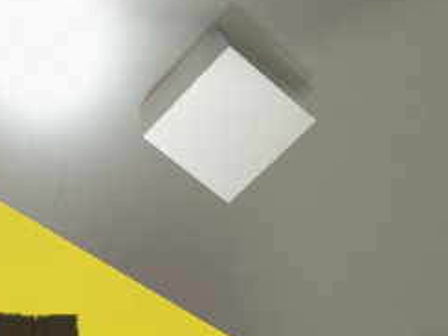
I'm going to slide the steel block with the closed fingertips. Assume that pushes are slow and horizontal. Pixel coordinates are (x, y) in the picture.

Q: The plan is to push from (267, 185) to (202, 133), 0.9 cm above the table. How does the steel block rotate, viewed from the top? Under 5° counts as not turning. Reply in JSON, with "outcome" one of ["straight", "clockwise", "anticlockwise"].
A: {"outcome": "clockwise"}
